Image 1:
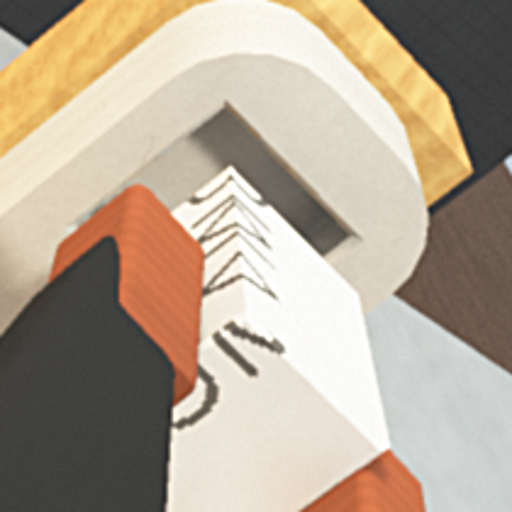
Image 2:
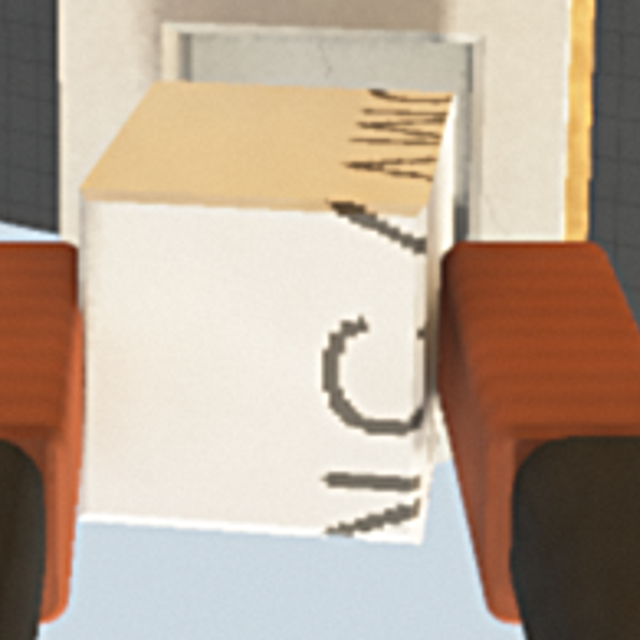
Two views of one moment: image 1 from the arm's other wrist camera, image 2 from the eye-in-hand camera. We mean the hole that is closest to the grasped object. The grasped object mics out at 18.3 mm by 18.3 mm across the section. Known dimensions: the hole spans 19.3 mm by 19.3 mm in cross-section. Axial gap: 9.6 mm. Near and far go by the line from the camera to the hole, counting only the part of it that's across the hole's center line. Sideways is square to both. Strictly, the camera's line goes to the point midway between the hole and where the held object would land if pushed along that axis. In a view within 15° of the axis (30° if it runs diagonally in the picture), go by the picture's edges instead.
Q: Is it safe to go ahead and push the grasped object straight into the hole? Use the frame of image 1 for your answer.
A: Yes. It's lined up and straight, so guide it straight in.
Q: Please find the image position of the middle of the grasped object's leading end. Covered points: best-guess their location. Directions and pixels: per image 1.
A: (219, 286)
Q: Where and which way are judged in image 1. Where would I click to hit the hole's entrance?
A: (214, 234)
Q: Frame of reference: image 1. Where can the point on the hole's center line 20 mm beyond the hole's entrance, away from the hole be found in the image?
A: (224, 348)
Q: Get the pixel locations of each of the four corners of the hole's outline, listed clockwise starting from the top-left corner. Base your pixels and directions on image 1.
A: (75, 229), (224, 110), (352, 239), (204, 352)
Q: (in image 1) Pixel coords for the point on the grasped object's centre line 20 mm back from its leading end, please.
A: (231, 412)
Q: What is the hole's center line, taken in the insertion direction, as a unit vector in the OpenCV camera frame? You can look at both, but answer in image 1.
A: [-0.06, -0.40, 0.92]
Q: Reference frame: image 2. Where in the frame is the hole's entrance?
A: (320, 185)
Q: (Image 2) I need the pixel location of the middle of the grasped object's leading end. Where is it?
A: (302, 229)
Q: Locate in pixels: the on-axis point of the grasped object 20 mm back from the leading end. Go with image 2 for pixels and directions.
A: (260, 338)
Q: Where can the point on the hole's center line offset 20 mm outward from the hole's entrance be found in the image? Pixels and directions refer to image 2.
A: (282, 281)
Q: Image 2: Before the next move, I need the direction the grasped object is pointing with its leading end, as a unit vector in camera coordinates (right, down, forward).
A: [0.16, -0.17, 0.97]
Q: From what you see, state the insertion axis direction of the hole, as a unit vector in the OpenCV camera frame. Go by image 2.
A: [0.16, -0.17, 0.97]
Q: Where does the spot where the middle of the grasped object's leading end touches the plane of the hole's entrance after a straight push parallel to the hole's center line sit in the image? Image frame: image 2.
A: (319, 186)
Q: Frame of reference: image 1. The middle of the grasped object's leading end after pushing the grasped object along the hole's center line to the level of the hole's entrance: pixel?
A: (215, 234)
